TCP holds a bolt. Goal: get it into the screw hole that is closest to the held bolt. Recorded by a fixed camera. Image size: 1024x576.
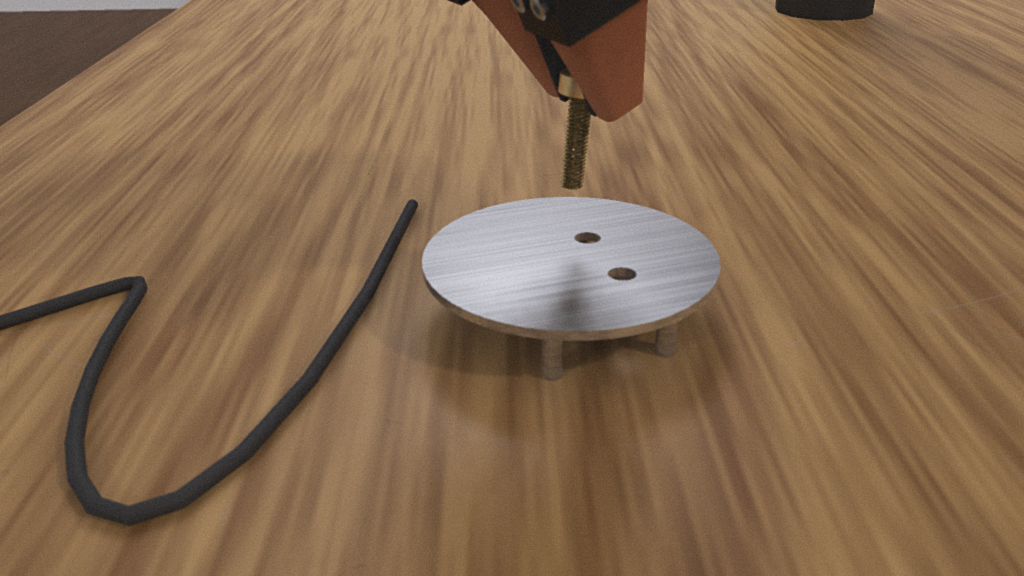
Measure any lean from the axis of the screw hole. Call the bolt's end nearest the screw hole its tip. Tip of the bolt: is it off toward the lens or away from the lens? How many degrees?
Toward the lens, 3°
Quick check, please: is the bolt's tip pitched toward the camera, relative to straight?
Yes
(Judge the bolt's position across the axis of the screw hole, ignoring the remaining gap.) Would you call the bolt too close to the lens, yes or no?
Yes
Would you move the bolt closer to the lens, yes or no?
No
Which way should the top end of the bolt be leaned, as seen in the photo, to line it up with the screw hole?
Left
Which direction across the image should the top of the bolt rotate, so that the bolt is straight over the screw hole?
Left
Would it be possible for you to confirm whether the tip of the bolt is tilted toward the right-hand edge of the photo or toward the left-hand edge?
It is tilted toward the left-hand edge.
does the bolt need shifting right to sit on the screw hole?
yes
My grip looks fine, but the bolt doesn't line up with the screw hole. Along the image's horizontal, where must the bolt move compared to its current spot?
To the right of it.
